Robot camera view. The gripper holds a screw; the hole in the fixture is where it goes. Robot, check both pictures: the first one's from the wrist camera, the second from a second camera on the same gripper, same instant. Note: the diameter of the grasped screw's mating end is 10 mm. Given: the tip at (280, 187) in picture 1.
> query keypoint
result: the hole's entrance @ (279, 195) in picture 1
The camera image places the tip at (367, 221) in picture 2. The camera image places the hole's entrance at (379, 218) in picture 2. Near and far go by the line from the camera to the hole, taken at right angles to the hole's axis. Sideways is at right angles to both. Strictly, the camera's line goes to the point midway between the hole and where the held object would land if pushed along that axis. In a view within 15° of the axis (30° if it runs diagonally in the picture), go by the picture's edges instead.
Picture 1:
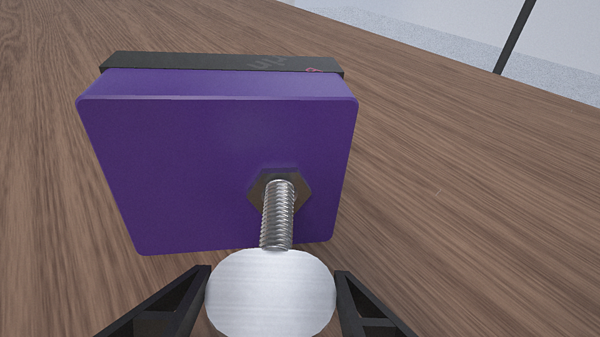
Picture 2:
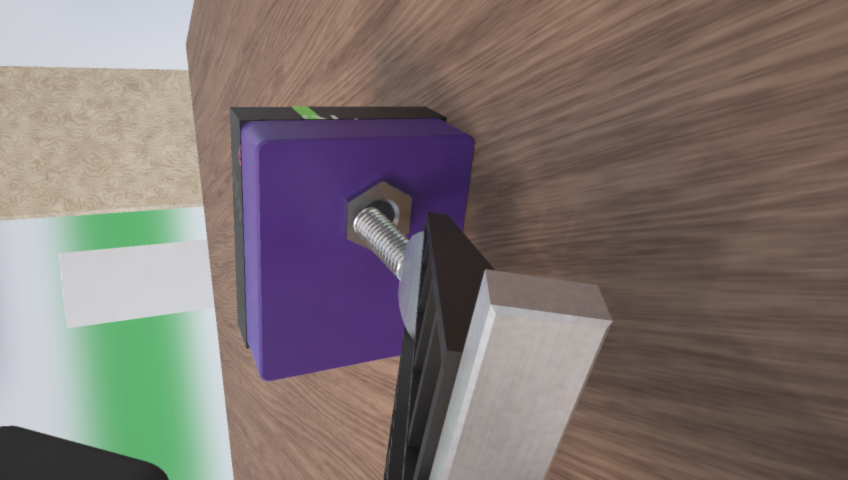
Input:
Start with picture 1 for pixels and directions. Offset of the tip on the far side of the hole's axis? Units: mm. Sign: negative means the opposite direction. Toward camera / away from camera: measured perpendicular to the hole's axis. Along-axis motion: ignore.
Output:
-4.4
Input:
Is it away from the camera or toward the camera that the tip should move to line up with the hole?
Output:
Away
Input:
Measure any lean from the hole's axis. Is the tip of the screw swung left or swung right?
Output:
It's swung right.
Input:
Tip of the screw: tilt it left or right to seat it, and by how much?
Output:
Left by 10°
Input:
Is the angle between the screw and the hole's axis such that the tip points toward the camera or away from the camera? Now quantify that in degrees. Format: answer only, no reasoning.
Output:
Toward, 7°
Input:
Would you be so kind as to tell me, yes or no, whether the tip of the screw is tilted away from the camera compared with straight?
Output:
No
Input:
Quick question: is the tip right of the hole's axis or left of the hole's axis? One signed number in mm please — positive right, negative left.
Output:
0.5
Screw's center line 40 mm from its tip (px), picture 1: (270, 308)
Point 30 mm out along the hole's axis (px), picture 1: (289, 267)
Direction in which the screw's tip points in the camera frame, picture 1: [0.00, -0.71, 0.70]
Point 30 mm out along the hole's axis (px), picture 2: (422, 260)
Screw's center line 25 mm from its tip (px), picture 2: (410, 266)
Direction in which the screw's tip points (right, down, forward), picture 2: [-0.54, -0.51, 0.67]
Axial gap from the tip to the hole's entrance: 1.0 mm
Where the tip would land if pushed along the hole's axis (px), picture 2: (366, 219)
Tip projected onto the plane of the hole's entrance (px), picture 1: (279, 186)
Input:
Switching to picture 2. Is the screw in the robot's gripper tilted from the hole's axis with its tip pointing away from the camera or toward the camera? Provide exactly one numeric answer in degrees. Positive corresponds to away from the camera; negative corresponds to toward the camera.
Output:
-12
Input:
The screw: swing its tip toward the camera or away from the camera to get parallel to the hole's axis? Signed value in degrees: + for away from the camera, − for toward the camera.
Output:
12
